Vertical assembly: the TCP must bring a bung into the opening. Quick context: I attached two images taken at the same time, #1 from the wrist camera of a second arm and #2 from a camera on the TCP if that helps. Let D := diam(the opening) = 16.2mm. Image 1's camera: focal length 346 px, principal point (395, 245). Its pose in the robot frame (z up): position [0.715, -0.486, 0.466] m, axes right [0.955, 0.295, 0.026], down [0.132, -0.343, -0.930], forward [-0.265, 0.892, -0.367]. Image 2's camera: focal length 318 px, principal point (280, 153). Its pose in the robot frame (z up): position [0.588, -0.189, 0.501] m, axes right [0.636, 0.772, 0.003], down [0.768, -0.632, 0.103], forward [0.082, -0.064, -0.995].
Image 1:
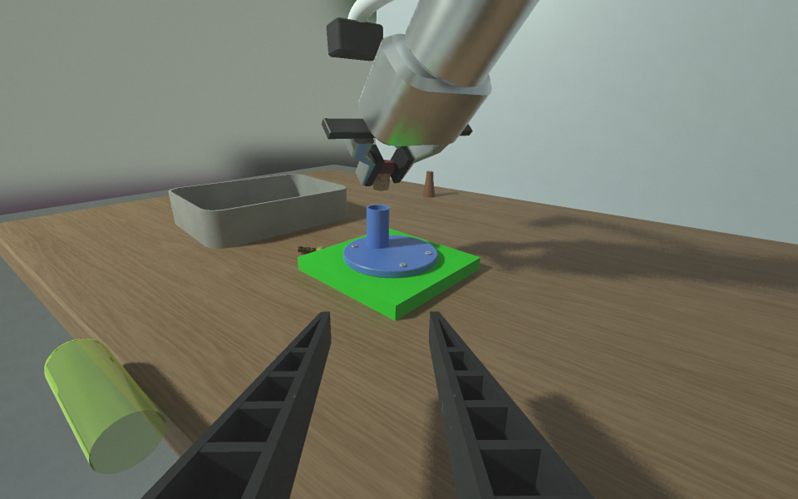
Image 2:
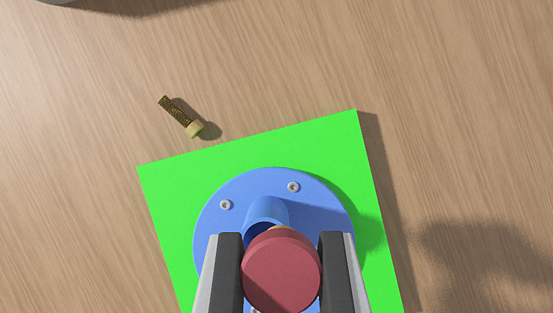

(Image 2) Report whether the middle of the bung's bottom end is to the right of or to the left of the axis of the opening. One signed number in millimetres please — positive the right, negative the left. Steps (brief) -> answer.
Leading end at (280, 244), opening at (264, 242)
Gap along the axis ≈ 14.0 mm
Pushed straight in, it lands at (280, 229)
Its miss has a component of 15.0 px to the right
Scale that way ≈ 2.72 px/mm
Offset = 15.0 / 2.72 = 5.5 mm
=> +5.5
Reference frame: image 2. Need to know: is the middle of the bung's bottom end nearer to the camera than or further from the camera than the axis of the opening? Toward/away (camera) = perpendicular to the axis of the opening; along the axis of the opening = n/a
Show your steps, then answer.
Image 2: leading end at (280, 244), opening at (264, 242)
Image 1: leading end at (381, 189), opening at (378, 207)
Let g be the gap along the axis, d the offset away from image 2's camera, and s the offset to the right in image 2
s ≈ 5.5 mm
In image 2 it looks -0.1 mm out along the axis: 0.37 g + 0.93 d - 0.06 s = -0.1
In image 1 it looks 15.5 mm out along the axis: 0.96 g - 0.24 d + 0.12 s = 15.5
Solving: g = 14.1 mm, d = -5.4 mm
=> nearer
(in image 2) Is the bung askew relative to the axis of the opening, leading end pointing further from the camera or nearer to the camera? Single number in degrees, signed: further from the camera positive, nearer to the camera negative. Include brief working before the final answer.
Leading end at (280, 244)
20 mm back along its center line: (281, 273)
If it were straight, that would be at (281, 273)
The difference has a component of 0.0 px nearer to the camera
At about 3.67 px/mm, that's 0.0 / 3.67 = 0.0 mm
Its back end leans asin(0.0 / 20) = 0° that way
=> 0
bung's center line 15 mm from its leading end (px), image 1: (381, 171)
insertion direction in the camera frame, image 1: [-0.03, 0.93, 0.37]
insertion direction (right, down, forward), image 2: [0.00, -0.10, 0.99]
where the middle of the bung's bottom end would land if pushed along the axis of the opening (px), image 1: (380, 205)
